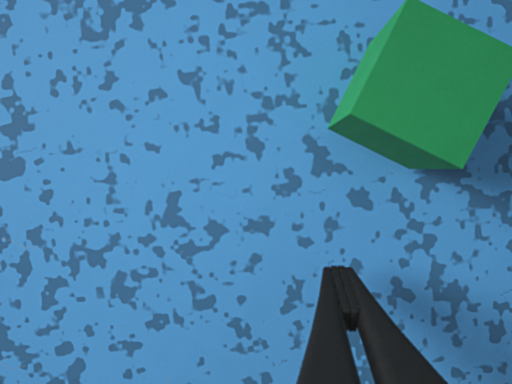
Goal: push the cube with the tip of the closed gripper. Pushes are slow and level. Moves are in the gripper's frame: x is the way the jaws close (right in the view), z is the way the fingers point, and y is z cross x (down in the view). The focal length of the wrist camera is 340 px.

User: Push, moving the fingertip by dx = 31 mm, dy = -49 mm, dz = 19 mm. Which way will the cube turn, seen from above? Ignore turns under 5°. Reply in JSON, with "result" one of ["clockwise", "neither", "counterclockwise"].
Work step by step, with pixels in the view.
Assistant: The push goes from (336, 274) to (441, 109).
In the view, it goes mostly up.
The center of mass is at (409, 97).
The push's line passes right of the center of mass.
Pushing up, right of the center of mass, turns it counterclockwise.
Answer: {"result": "counterclockwise"}
